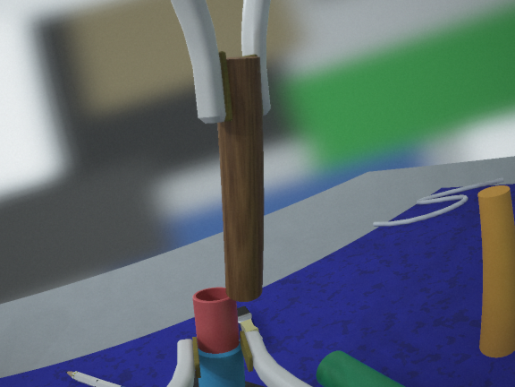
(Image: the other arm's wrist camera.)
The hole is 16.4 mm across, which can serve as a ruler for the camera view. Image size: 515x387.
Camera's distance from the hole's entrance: 16.4 cm
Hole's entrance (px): (214, 294)

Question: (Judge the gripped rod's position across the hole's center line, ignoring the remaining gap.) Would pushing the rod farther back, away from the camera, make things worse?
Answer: No

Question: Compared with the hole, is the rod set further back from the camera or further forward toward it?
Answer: Further forward

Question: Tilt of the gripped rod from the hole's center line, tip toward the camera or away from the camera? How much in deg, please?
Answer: 19° away

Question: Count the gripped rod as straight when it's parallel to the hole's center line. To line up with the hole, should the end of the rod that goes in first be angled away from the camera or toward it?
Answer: toward
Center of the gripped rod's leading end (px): (244, 290)
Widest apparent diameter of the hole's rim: 37 px
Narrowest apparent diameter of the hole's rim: 12 px
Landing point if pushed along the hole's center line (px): (244, 296)
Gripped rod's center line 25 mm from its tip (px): (243, 240)
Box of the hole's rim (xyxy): [195, 287, 232, 300]
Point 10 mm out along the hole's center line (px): (212, 273)
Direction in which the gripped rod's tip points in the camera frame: [0.08, 0.94, 0.32]

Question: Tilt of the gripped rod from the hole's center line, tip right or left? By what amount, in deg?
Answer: 2° left
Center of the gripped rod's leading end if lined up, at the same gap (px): (213, 288)
